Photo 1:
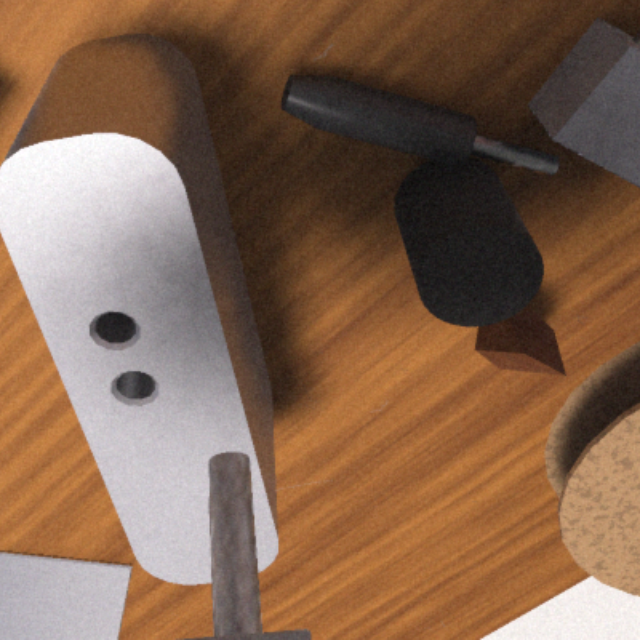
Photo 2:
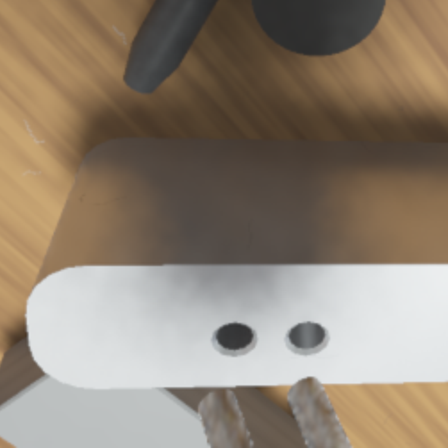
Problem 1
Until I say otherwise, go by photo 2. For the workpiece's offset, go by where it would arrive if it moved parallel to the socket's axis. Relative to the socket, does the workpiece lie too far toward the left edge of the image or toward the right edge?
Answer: It lies too far toward the left edge.

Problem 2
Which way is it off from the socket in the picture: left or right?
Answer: Left

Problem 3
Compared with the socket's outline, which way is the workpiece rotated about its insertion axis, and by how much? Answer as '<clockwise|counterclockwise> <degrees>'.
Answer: clockwise 12

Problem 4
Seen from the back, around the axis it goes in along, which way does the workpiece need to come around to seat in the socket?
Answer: Counterclockwise

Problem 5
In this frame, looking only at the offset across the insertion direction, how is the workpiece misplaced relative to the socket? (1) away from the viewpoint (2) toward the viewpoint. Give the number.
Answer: 2

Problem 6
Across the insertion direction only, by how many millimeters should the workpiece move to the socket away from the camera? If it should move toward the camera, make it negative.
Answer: +16.8 mm

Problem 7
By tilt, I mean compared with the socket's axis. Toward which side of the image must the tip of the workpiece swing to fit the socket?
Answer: Right

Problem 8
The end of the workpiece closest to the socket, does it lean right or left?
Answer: It leans left.

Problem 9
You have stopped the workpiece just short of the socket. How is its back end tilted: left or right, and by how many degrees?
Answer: Right, 19°
